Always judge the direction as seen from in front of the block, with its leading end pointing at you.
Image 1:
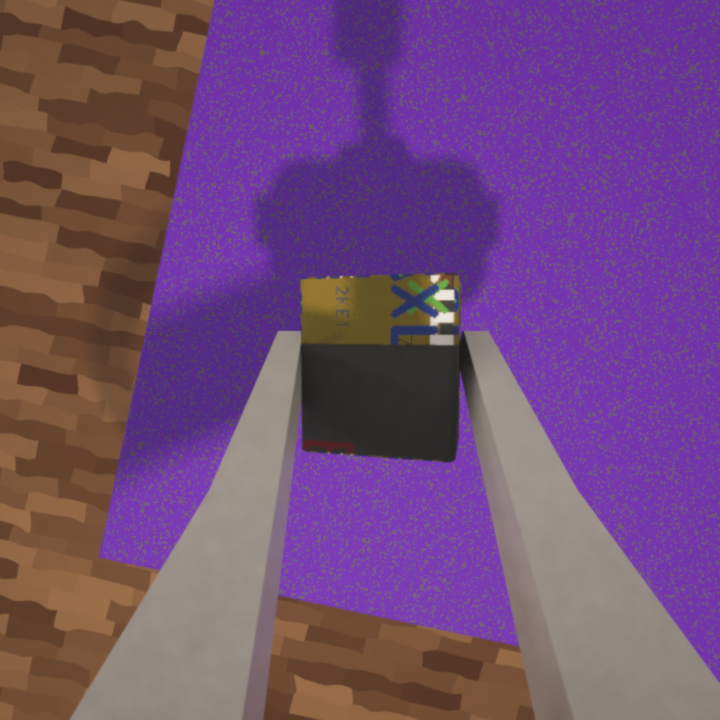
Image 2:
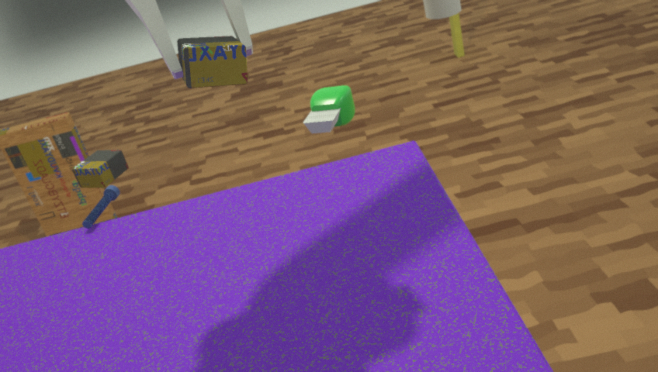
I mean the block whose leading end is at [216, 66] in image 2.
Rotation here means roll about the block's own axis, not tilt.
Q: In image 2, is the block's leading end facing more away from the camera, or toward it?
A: Toward
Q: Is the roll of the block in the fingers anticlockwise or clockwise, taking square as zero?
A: Clockwise
